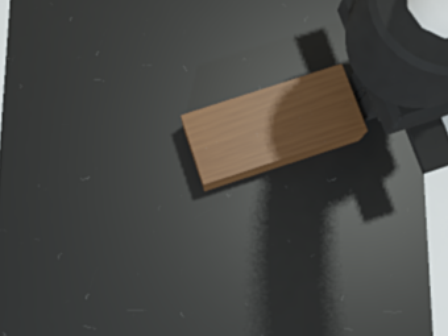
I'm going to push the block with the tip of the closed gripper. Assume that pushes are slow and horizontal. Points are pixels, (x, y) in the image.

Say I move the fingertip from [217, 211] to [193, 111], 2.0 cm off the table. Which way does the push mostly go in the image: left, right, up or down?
up

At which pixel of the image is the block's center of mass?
[272, 128]

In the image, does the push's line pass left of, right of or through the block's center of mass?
Left of it

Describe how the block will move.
It slides, and turns clockwise by about 50° (seen from above).
